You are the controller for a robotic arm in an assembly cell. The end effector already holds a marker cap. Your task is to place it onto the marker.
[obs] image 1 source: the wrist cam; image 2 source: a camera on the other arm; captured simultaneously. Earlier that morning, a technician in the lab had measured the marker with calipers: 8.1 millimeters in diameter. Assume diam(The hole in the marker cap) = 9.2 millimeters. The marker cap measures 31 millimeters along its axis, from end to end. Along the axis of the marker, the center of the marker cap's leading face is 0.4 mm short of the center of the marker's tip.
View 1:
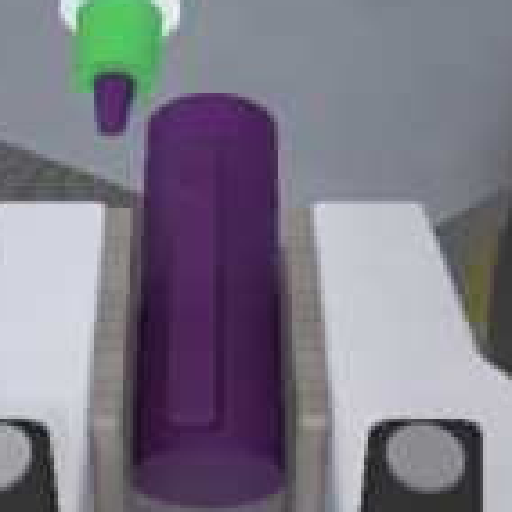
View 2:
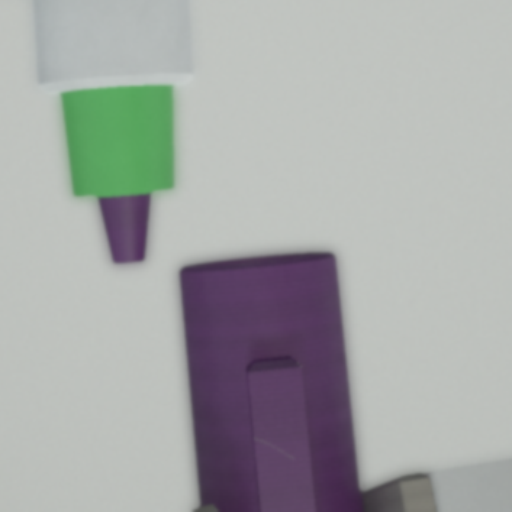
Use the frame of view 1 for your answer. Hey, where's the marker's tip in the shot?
(111, 129)

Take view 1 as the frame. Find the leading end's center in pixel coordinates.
(211, 128)

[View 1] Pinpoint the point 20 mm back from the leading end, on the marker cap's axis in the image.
(209, 342)

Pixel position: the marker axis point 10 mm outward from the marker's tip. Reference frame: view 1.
(103, 232)

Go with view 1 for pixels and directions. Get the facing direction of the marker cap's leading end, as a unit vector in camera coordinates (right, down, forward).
[0.01, -0.74, 0.67]

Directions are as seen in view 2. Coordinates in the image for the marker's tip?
(129, 263)

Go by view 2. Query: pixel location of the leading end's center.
(256, 258)

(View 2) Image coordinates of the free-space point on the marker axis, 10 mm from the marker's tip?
(139, 407)

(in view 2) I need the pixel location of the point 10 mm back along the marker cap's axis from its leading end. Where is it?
(270, 402)

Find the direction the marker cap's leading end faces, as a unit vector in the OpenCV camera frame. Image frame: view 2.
[-0.10, -0.99, 0.10]

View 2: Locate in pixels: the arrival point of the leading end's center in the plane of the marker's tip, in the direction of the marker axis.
(256, 252)

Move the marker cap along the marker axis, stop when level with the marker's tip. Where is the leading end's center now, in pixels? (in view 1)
(211, 124)

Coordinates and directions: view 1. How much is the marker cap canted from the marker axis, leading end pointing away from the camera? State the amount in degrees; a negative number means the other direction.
3

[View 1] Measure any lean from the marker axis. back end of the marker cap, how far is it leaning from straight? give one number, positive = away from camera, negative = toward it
-3°

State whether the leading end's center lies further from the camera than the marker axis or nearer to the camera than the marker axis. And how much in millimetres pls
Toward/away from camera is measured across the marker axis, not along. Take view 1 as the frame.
nearer, 1.7 mm

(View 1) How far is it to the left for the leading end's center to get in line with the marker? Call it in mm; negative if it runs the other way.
8.8

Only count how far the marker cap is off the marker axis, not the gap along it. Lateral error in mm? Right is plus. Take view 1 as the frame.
8.8 mm

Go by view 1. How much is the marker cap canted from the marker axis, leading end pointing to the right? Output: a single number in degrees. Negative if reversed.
-1
